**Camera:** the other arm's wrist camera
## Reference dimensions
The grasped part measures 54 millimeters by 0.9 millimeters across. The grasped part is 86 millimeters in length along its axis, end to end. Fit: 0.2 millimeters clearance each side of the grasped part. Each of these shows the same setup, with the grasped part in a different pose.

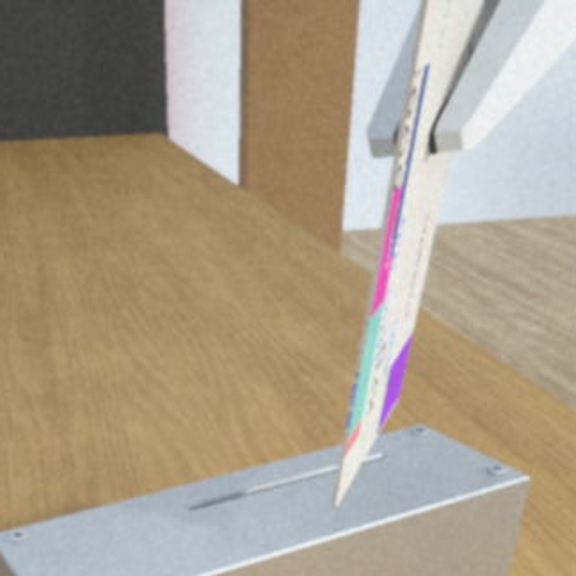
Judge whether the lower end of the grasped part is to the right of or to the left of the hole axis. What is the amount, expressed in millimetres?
right, 16.4 mm
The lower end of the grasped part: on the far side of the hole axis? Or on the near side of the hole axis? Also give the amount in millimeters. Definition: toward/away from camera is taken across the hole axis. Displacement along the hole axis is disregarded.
near side, 7.5 mm
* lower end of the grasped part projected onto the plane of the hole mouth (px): (362, 498)
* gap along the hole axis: 11.9 mm

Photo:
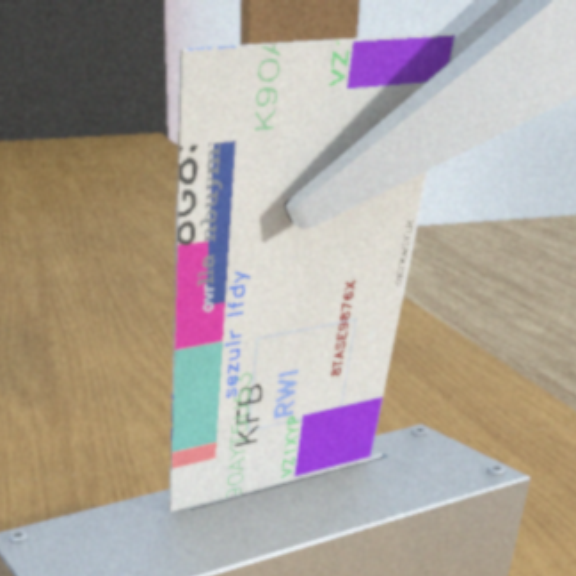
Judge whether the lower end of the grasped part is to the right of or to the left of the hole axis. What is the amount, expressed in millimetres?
left, 4.0 mm
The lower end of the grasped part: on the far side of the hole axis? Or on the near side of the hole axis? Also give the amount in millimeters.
near side, 2.9 mm
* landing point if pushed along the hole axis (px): (273, 485)
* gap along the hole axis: 0.3 mm

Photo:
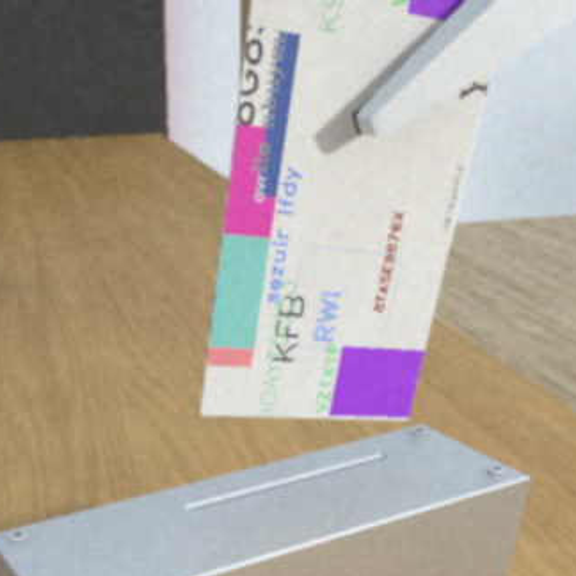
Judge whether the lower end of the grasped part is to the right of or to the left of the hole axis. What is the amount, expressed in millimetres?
right, 2.9 mm
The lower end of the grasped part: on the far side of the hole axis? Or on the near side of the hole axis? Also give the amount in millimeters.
far side, 8.5 mm
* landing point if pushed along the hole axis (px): (304, 465)
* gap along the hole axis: 12.0 mm
